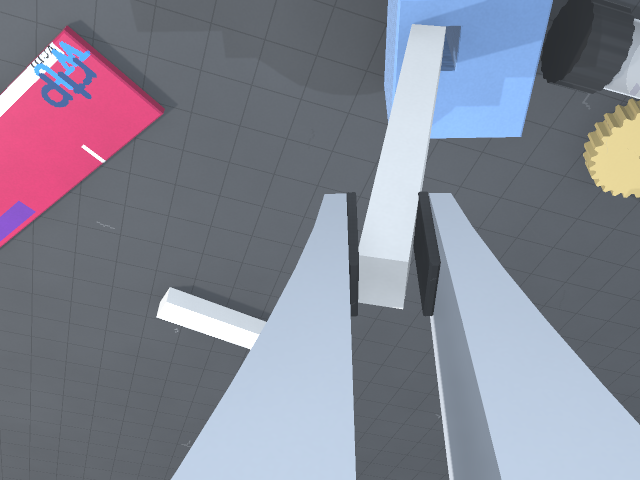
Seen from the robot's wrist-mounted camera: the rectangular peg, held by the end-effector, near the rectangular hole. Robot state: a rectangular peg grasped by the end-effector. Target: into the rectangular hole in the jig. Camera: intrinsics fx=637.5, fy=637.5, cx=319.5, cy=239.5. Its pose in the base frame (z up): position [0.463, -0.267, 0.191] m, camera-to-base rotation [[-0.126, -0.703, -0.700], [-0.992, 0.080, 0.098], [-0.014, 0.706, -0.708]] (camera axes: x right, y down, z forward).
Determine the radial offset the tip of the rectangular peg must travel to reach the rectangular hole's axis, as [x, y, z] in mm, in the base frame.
[-1.6, -4.0, 0.0]

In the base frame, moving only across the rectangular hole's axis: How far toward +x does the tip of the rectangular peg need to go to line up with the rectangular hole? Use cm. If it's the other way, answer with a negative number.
-0.16

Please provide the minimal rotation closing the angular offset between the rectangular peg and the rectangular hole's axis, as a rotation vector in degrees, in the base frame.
[11, -1, 0]

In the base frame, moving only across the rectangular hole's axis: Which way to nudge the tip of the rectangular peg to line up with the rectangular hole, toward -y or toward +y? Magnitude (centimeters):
0.40 cm -y

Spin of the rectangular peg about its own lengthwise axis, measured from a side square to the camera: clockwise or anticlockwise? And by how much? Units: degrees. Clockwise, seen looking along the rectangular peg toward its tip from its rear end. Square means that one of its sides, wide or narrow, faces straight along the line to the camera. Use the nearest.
5° anticlockwise

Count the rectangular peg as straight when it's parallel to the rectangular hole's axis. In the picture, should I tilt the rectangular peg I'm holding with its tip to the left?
Yes

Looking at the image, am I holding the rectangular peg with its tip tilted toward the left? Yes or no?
No

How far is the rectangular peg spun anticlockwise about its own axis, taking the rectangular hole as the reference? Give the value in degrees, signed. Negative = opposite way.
0

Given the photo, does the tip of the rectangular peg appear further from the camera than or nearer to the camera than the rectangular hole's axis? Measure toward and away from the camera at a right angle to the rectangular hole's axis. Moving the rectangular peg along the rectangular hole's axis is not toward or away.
nearer

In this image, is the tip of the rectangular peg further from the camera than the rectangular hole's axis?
no

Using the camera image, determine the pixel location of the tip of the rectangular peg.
(426, 47)

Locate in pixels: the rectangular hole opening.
(441, 49)

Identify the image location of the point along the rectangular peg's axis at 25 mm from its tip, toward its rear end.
(416, 99)

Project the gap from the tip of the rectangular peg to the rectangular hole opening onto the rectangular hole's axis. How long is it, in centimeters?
0.11 cm

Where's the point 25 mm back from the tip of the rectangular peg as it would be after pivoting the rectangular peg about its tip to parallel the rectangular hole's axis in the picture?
(437, 99)

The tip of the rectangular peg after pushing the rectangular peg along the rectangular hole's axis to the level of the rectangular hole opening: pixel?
(426, 45)

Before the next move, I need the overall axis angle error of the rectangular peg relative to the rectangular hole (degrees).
11
